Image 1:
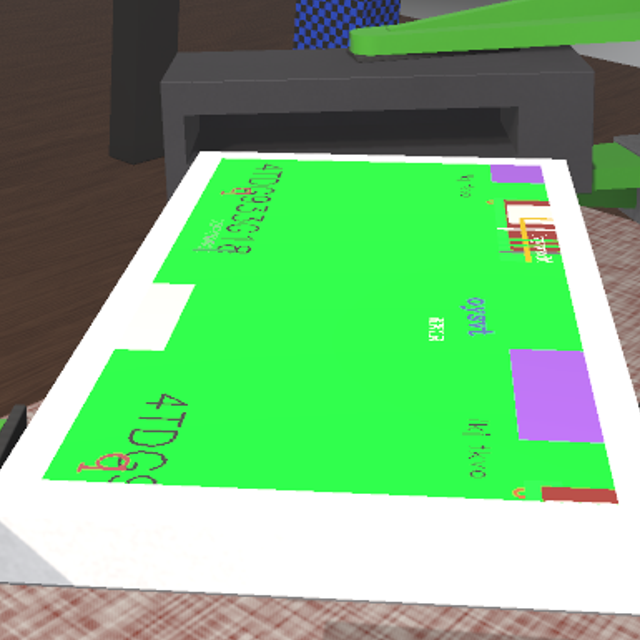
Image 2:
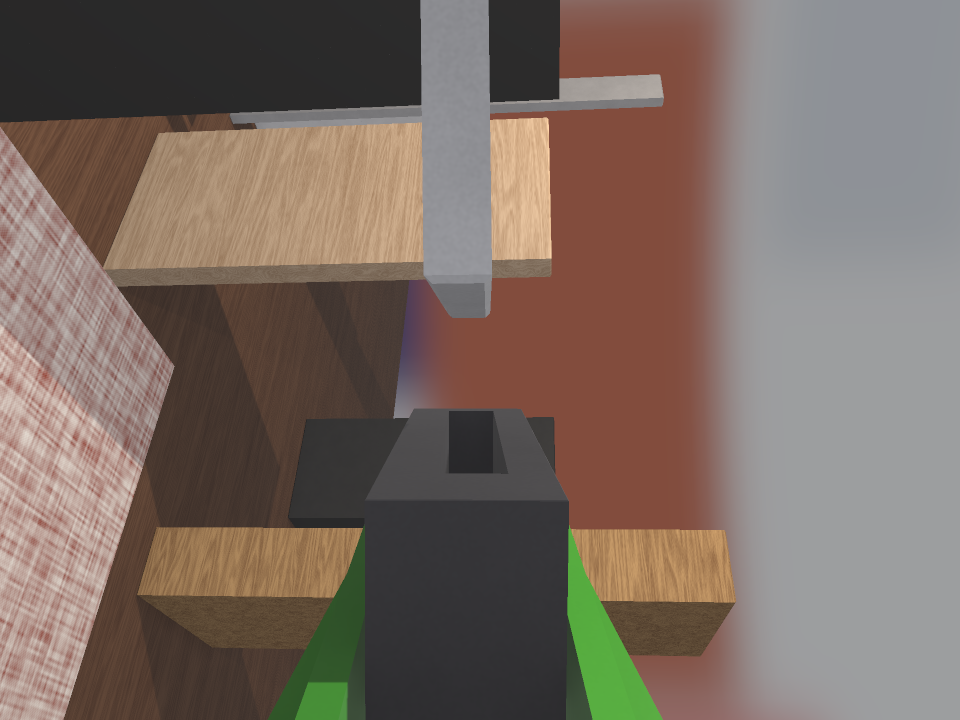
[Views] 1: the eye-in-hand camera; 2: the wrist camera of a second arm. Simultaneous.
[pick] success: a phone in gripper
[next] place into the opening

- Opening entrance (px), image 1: (351, 135)
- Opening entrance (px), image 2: (471, 435)

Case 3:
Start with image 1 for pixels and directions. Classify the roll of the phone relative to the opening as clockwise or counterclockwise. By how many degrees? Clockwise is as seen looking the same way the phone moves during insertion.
1° clockwise

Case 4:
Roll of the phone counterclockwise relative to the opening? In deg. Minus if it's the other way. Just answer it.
-1
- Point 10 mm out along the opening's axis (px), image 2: (472, 381)

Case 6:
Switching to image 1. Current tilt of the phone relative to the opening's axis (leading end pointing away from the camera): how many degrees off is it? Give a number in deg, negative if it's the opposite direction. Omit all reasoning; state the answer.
-1

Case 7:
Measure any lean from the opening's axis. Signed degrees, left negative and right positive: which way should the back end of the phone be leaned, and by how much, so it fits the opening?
+5°

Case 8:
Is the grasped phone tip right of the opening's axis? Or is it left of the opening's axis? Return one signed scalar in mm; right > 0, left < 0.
5
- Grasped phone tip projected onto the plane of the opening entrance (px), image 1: (376, 141)
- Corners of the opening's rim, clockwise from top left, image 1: (183, 115), (518, 106), (517, 155), (186, 164)
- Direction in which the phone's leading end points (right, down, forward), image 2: [0.01, 1.00, -0.02]
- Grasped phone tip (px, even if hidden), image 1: (381, 178)
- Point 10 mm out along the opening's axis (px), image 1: (352, 149)
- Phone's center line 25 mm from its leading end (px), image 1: (373, 226)
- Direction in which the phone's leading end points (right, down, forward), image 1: [0.08, -0.26, 0.96]
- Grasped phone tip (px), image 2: (464, 304)
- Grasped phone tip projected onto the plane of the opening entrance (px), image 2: (464, 439)

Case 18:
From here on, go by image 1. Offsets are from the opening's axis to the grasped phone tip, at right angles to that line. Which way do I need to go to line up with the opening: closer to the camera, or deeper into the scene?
Closer to the camera.

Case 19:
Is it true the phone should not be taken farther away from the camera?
Yes
